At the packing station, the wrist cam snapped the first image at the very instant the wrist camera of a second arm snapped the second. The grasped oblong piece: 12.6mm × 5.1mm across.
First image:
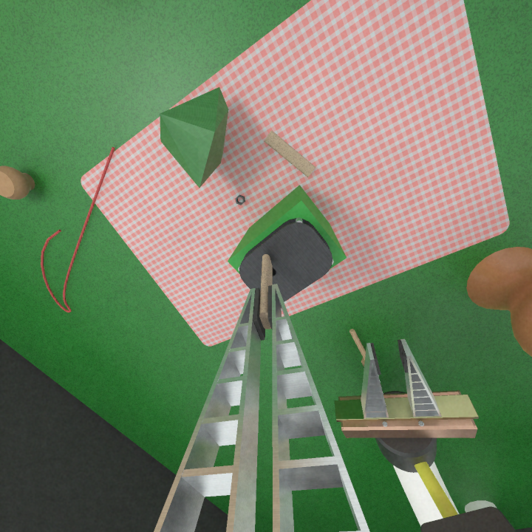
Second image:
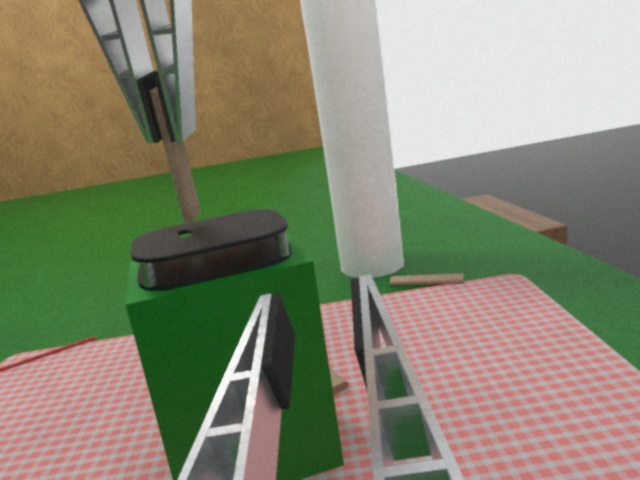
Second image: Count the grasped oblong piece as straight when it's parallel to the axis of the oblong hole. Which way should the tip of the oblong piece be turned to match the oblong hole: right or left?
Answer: Left
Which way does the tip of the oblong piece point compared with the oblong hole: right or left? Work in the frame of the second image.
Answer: Right
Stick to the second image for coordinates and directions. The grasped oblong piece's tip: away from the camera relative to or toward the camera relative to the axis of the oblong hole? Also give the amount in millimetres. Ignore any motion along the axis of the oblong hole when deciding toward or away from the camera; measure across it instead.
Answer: Away, 7.0 mm
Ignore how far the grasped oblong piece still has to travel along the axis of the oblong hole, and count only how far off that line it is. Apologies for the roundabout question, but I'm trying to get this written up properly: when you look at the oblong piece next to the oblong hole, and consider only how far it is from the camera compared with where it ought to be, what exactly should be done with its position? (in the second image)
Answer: Move it closer to the camera
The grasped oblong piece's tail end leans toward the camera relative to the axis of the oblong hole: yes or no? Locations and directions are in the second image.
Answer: Yes
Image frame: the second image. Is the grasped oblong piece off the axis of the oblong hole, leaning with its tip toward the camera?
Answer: No
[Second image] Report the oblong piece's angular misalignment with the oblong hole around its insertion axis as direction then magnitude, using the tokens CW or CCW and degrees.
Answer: CW 27
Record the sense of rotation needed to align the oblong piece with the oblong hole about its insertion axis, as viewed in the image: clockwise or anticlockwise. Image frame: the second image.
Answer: anticlockwise
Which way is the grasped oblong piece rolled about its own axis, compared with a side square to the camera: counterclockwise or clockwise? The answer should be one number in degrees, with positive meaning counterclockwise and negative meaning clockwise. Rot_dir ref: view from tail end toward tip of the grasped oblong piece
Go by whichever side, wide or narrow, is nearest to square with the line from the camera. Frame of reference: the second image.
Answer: -26
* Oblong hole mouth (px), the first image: (269, 269)
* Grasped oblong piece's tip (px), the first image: (267, 261)
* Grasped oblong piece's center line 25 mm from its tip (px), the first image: (266, 282)
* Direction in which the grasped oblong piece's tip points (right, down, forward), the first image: [0.01, -0.55, 0.84]
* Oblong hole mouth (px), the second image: (184, 233)
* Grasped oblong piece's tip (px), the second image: (192, 216)
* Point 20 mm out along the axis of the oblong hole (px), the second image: (174, 188)
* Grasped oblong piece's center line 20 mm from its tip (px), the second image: (181, 174)
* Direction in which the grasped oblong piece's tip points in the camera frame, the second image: [0.11, 0.87, 0.47]
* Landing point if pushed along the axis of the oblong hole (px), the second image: (194, 227)
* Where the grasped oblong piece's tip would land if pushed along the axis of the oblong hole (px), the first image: (268, 258)
